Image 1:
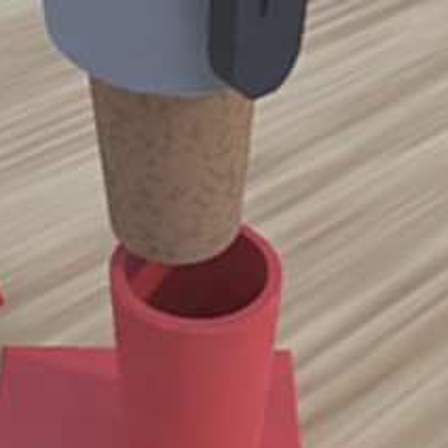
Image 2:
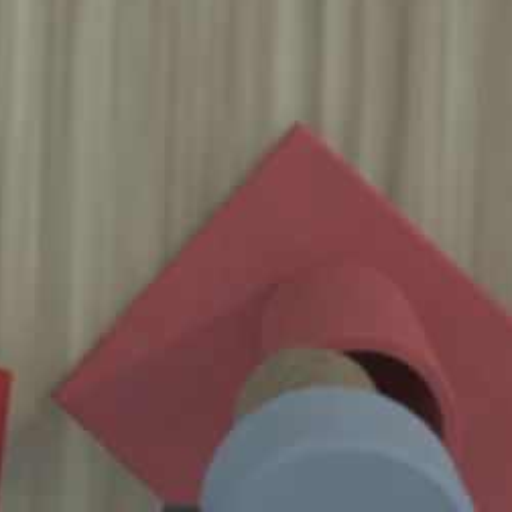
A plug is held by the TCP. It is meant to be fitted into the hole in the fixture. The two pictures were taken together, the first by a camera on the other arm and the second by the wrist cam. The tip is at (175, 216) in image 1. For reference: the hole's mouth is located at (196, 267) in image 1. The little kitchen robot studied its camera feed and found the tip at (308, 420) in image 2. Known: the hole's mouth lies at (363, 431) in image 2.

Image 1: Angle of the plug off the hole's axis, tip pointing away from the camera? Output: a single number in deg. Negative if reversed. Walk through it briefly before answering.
If it were straight, the plug would be seen about 53° from end-on
It's seen about 50° from end-on
Its tail end leans 53 - 50 = 3° closer to the camera, so its tip points farther from the camera
So: 3
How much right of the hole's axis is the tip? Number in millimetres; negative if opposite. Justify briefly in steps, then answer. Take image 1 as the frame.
Tip at (175, 216), hole at (196, 267)
Gap along the axis ≈ 3.2 mm
Pushed straight in, it lands at (175, 235)
Its miss has a component of 21.7 px left
Scale that way ≈ 7.05 px/mm
Offset = 21.7 / 7.05 = 3.1 mm
So: -3.1
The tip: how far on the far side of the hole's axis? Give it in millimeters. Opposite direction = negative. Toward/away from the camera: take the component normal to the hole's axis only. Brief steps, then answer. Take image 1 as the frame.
Image 1: tip at (175, 216), hole at (196, 267)
Image 2: tip at (308, 420), hole at (363, 431)
Let g be the gap along the axis, d the offset away from image 1's camera, and s the offset to the right in image 1
s ≈ -3.1 mm
In image 1 it looks 6.7 mm out along the axis: 0.76 g + 0.65 d + 0.01 s = 6.7
In image 2 it looks -2.7 mm out along the axis: 0.33 g - 0.8 d - 0.51 s = -2.7
Solving: g = 3.2 mm, d = 6.7 mm
So: 6.7
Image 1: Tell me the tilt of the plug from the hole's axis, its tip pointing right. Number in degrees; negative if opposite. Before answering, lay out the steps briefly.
Tip at (175, 216)
20 mm back along its center line: (173, 78)
If it were straight, that would be at (174, 73)
The difference has a component of 1.0 px left
At about 8.45 px/mm, that's 1.0 / 8.45 = 0.1 mm
Its tail end leans asin(0.1 / 20) = 0° that way
So: 0
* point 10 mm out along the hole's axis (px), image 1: (198, 205)
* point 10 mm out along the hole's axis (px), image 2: (370, 460)
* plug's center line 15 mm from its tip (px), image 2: (320, 471)
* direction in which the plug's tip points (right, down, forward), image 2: [0.00, -0.01, 1.00]
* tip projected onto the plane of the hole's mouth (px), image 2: (307, 412)
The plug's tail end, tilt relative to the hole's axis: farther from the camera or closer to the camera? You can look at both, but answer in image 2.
farther
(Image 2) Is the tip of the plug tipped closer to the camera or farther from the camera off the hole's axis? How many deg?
3° closer
